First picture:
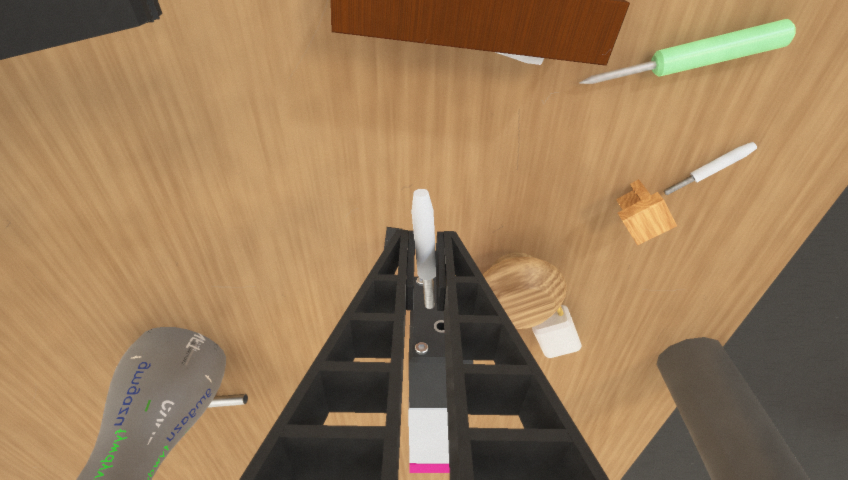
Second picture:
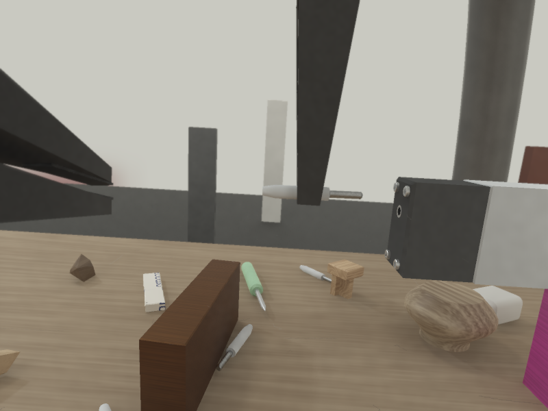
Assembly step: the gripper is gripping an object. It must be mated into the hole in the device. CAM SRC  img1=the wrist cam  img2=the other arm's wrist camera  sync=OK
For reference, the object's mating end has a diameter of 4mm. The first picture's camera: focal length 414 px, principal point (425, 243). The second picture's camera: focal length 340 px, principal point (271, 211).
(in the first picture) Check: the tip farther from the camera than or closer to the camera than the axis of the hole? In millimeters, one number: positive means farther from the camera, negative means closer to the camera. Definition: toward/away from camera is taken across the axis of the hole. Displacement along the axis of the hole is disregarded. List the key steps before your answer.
The first picture: tip at (429, 306), hole at (441, 326)
The second picture: tip at (361, 195), hole at (399, 211)
Let g be the gap along the axis, d the offset away from the first picture's camera, and s the offset to the right in the first picture
s ≈ -5.3 mm
In the first picture it looks 7.6 mm out along the axis: 0.63 g + 0.78 d + 0.02 s = 7.6
In the second picture it looks 19.2 mm out along the axis: 0.94 g + 0.08 d + 0.32 s = 19.2
Solving: g = 23.0 mm, d = -8.7 mm
Final answer: -8.7
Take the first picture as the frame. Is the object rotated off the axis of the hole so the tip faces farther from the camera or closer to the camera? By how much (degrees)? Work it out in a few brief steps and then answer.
Tip at (429, 306)
50 mm back along its center line: (421, 200)
If it were straight, that would be at (433, 200)
The difference has a component of 0.1 px closer to the camera
At about 1.75 px/mm, that's 0.1 / 1.75 = 0.1 mm
Its back end leans asin(0.1 / 50) = 0° that way
Final answer: 0°
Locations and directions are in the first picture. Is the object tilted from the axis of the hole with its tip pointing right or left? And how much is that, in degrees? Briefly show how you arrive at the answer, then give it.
Tip at (429, 306)
50 mm back along its center line: (421, 200)
If it were straight, that would be at (433, 200)
The difference has a component of 11.4 px left
At about 3.12 px/mm, that's 11.4 / 3.12 = 3.7 mm
Its back end leans asin(3.7 / 50) = 4° that way, so its tip points right
Final answer: right, 4°
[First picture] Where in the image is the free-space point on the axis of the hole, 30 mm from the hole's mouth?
(444, 278)
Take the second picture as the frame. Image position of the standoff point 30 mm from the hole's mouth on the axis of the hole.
(344, 208)
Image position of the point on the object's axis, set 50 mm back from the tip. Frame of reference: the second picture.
(268, 191)
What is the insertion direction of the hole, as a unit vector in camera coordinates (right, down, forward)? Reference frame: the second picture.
[1.00, 0.06, -0.02]
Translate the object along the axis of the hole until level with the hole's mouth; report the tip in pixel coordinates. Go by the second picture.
(404, 198)
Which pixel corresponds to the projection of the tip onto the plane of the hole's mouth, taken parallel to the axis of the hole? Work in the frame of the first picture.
(428, 341)
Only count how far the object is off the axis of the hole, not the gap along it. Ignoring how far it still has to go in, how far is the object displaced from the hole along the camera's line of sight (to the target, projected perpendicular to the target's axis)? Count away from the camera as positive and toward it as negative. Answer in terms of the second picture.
-7.0 mm
